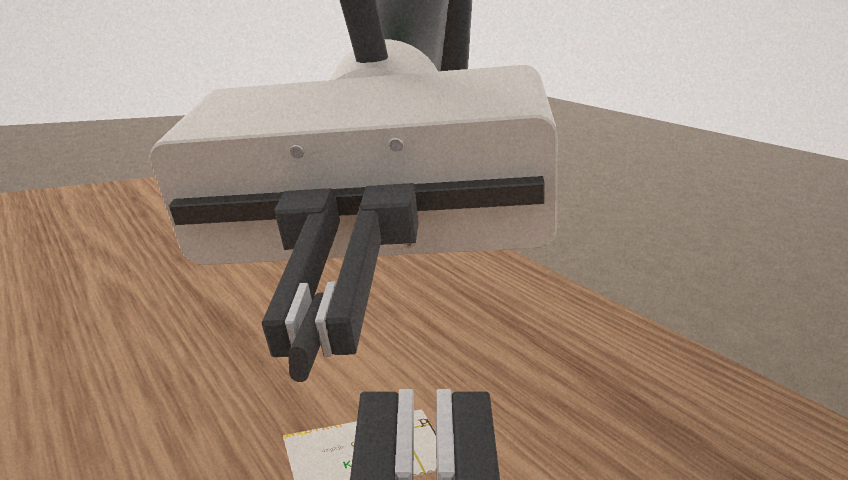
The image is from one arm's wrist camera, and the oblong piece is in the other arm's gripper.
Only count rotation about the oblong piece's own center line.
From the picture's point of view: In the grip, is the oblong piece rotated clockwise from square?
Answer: Yes

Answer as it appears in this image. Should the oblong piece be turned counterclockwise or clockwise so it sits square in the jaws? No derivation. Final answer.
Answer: Counterclockwise

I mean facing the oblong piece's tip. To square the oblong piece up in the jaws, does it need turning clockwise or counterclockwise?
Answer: Counterclockwise
